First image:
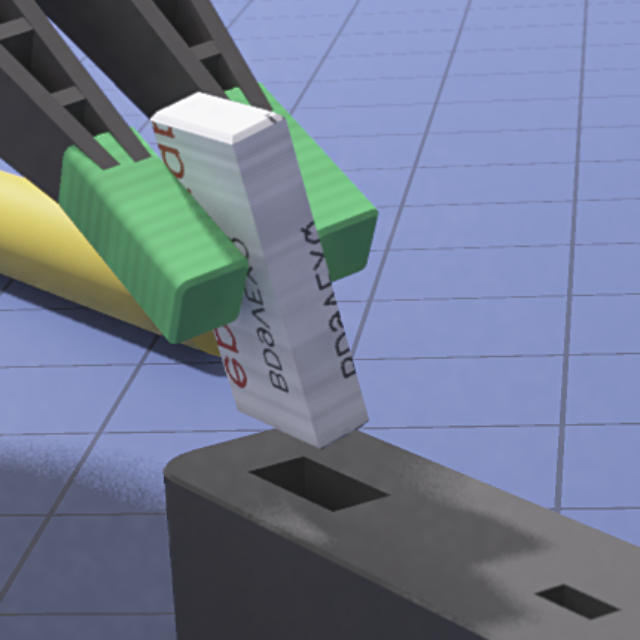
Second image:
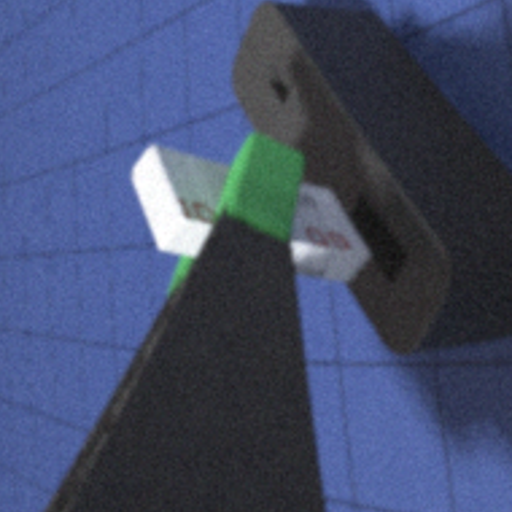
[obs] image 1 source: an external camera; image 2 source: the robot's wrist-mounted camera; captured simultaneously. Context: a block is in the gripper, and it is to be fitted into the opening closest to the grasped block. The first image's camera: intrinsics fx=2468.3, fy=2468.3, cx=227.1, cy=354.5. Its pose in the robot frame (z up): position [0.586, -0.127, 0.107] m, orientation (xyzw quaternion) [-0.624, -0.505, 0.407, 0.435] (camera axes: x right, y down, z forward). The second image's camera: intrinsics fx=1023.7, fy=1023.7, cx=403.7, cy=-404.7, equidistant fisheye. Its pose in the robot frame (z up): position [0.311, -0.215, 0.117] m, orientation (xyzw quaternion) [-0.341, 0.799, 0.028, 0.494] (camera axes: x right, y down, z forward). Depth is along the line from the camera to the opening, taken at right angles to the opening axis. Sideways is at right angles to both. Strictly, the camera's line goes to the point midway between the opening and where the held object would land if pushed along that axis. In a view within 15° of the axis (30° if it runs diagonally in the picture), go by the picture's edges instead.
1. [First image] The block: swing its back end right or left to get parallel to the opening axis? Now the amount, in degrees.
right, 11°
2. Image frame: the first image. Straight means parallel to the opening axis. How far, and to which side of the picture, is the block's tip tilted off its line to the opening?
11° to the right
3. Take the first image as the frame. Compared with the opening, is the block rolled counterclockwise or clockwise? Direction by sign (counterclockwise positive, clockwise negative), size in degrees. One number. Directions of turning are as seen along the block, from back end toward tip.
0
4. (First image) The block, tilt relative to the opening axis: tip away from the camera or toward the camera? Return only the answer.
away
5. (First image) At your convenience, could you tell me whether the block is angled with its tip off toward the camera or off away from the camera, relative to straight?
Away
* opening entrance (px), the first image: (317, 483)
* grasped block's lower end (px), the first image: (303, 420)
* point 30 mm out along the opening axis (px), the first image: (299, 188)
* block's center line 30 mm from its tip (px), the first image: (223, 142)
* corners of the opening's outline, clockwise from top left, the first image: (246, 471), (303, 456), (391, 495), (332, 512)
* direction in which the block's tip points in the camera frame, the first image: [0.26, 0.87, 0.41]
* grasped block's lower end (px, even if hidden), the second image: (341, 235)
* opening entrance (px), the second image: (376, 237)
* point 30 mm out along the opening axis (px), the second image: (195, 242)
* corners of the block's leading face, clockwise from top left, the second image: (332, 195), (370, 255), (351, 277), (315, 217)
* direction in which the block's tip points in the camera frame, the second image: [0.70, 0.51, 0.49]
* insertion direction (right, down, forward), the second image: [0.81, 0.29, 0.51]
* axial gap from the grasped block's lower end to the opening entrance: 6.8 mm
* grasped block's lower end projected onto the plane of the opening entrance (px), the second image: (379, 233)
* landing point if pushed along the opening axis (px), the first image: (307, 485)
